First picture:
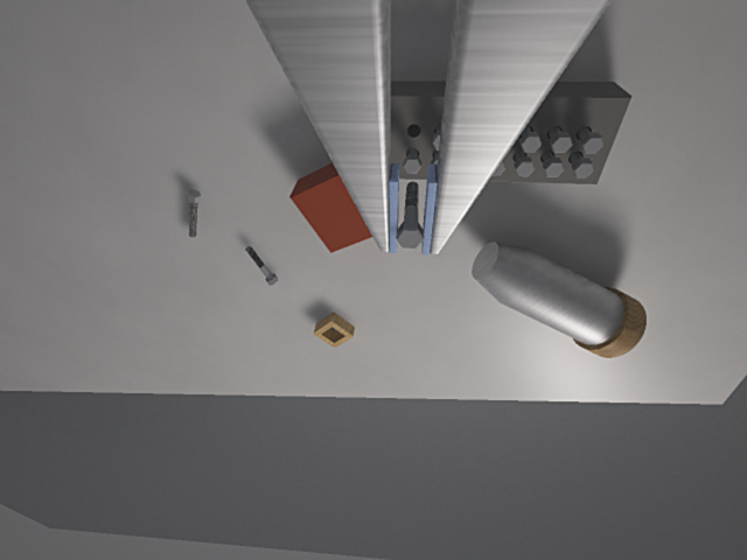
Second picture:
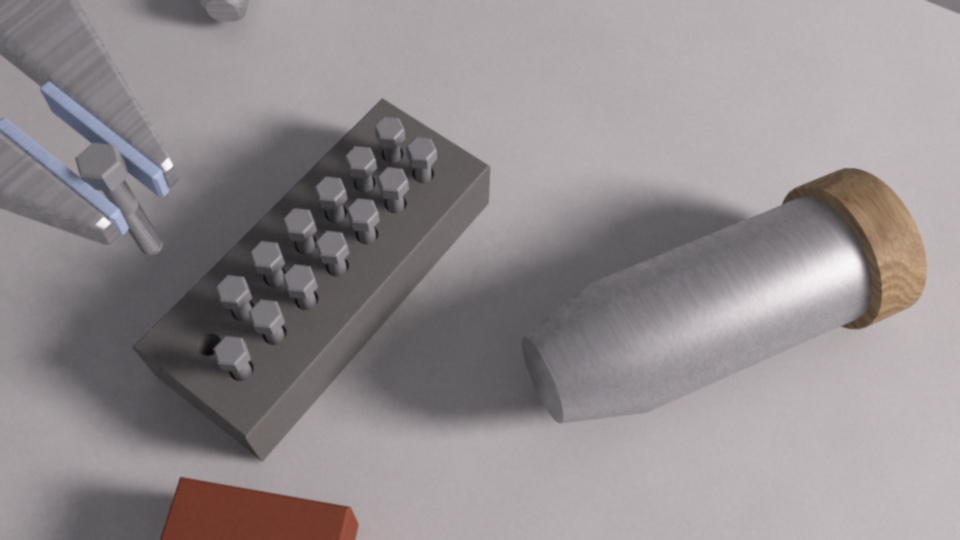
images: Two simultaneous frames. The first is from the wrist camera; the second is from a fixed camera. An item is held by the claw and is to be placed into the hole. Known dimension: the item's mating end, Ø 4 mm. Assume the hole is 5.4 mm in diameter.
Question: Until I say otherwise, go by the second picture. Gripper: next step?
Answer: Move the item 0.6 mm left. Then guide it straight in.
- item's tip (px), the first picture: [412, 186]
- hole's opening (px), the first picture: [413, 130]
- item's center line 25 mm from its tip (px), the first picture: [410, 234]
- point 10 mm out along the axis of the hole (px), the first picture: [413, 141]
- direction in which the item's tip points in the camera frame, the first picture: [0.11, -0.66, 0.74]
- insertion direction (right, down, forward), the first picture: [0.11, -0.66, 0.74]
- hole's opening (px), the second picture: [209, 344]
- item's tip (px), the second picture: [151, 246]
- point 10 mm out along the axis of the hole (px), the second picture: [197, 326]
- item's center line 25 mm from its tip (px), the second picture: [102, 167]
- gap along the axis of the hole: 44.2 mm
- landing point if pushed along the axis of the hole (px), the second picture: [212, 342]
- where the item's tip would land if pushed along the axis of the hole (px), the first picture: [415, 131]
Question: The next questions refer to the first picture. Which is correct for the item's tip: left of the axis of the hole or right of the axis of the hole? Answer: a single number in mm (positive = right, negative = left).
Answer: +0.7
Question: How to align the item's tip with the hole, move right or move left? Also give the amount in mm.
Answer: left, 0.7 mm
